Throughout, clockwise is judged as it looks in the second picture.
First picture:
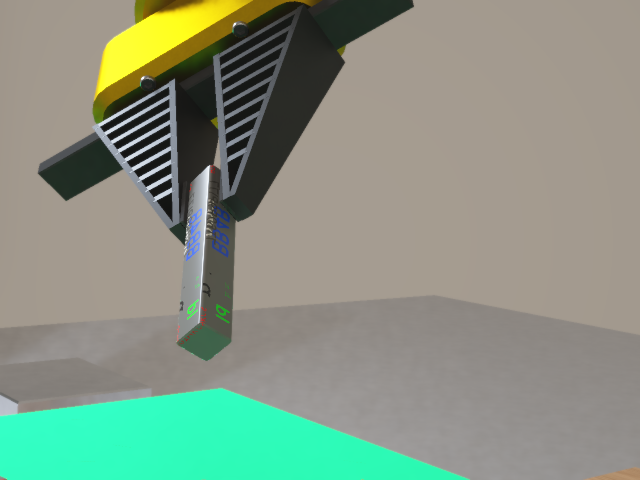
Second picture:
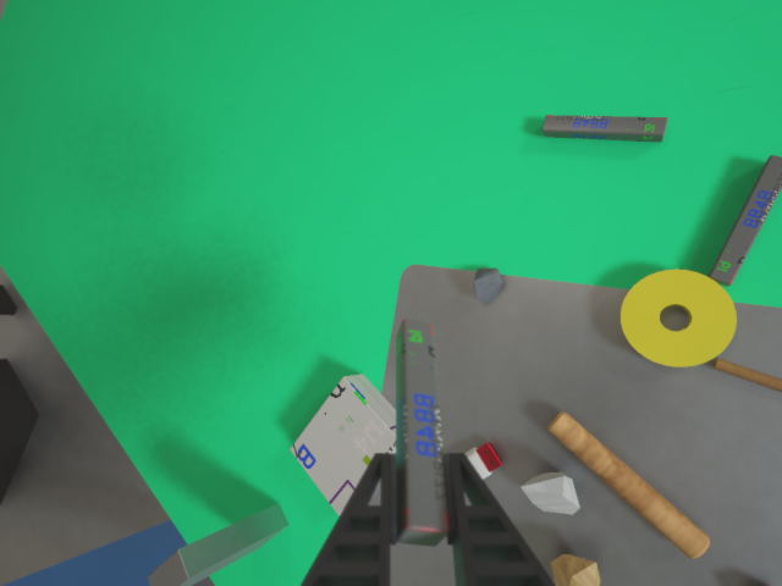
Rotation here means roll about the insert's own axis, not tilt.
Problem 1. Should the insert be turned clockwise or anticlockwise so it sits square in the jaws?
Anticlockwise
